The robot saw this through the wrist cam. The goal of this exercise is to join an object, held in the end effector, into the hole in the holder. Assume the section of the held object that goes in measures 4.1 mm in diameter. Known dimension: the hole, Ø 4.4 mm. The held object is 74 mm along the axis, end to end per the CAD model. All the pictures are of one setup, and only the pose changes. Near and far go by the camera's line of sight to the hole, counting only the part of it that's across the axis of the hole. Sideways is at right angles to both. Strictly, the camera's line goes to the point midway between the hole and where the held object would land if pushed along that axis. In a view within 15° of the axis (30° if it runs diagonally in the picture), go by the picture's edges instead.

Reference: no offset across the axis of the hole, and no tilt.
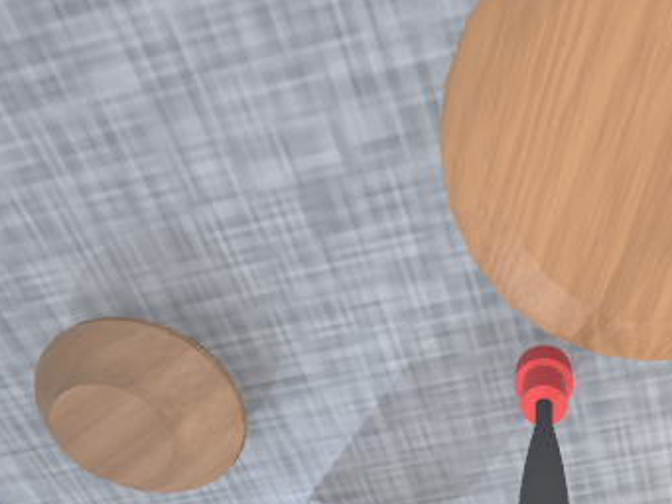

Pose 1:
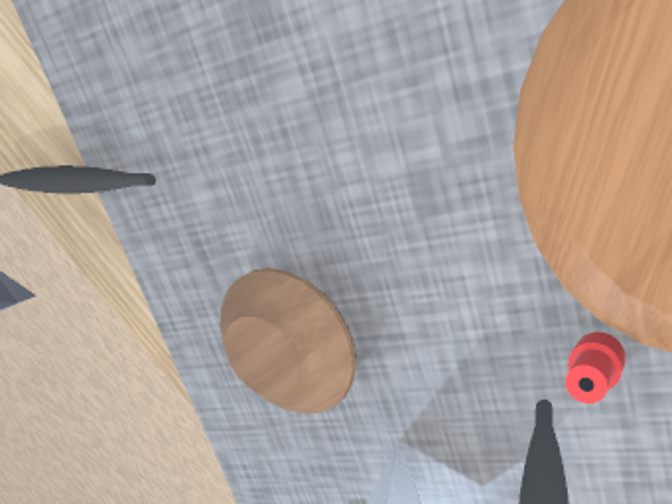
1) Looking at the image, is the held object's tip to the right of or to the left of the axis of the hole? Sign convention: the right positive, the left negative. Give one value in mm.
-7

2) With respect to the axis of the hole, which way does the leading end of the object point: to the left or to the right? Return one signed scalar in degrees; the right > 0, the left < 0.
-16

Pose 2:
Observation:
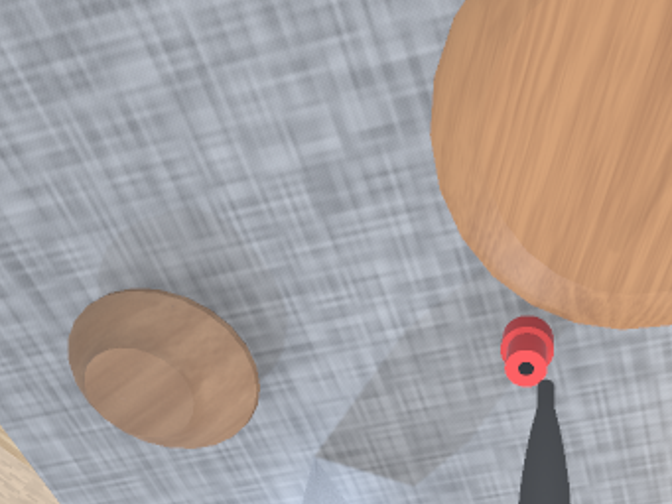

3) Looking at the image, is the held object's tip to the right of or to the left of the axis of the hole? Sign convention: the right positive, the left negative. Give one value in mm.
5

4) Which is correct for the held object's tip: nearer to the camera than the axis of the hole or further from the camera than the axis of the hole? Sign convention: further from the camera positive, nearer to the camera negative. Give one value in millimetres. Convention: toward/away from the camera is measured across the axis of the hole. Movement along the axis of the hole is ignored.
-5

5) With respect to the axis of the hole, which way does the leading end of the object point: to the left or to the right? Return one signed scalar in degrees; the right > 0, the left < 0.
0

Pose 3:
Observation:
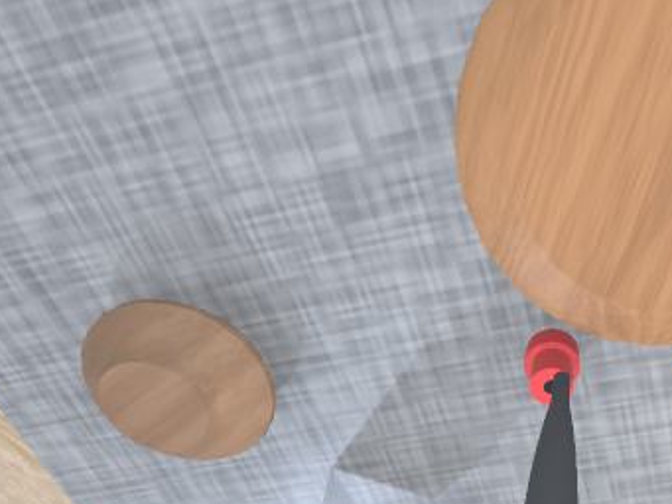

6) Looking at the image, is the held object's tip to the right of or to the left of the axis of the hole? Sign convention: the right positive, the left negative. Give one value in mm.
3

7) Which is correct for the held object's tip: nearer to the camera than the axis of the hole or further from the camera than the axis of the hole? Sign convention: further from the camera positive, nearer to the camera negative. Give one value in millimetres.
-9

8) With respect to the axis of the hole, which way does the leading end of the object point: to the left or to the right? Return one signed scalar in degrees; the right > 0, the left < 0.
3

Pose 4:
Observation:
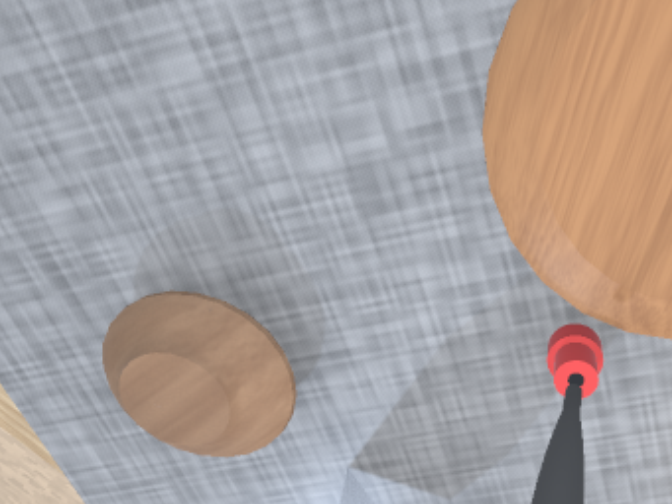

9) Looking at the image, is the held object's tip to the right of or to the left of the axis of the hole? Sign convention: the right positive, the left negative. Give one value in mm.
-1

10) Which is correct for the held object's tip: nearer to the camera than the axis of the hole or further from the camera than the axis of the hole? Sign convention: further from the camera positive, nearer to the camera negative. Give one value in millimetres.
-3

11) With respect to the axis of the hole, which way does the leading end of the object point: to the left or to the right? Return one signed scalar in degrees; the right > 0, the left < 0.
6

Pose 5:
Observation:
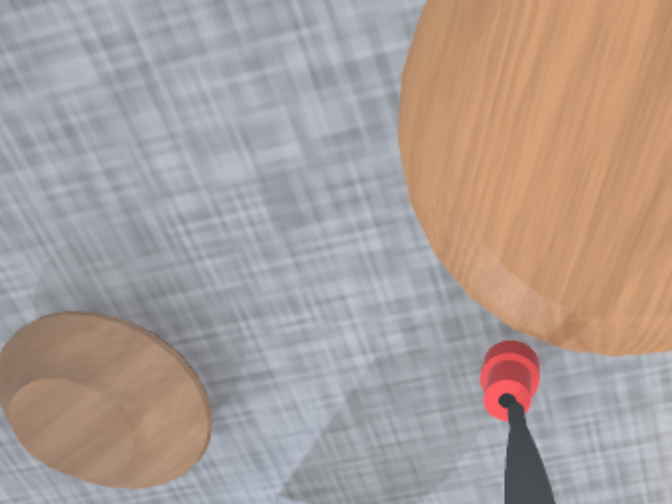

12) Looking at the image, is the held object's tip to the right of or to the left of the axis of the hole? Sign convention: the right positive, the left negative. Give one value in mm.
2

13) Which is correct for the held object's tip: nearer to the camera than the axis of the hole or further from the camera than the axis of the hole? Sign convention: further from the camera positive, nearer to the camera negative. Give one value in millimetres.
2

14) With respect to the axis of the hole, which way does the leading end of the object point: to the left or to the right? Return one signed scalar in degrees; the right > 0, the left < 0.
-7

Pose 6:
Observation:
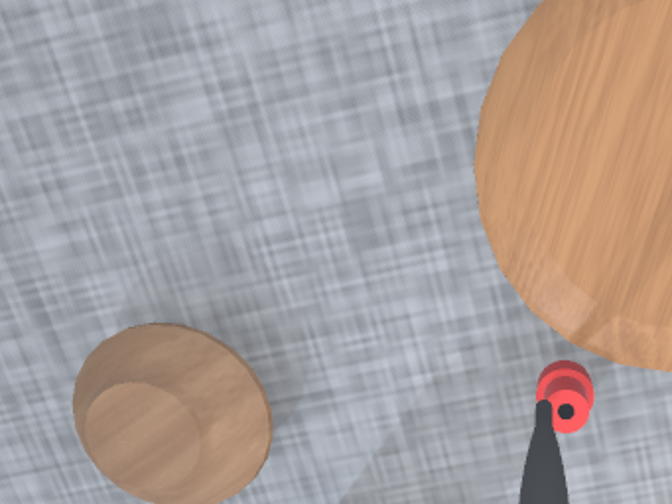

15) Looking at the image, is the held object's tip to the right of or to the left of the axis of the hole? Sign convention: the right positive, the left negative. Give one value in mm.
-6

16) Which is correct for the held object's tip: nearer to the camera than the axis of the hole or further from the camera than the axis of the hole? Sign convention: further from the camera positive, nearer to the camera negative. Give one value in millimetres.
-2

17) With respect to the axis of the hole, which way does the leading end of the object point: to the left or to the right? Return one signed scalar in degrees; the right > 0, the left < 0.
-1

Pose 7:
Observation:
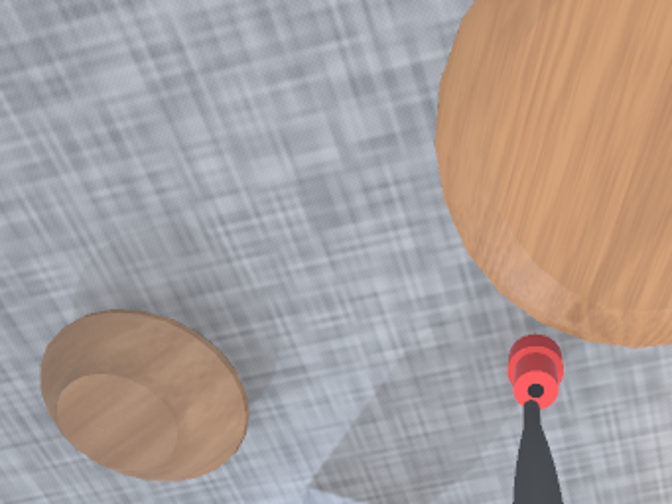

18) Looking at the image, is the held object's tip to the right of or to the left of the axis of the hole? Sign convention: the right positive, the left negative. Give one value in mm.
-1

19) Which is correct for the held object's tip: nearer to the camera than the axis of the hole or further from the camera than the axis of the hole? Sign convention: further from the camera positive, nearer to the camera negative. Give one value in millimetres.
0

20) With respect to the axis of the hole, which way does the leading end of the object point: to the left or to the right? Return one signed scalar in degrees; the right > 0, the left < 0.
-2
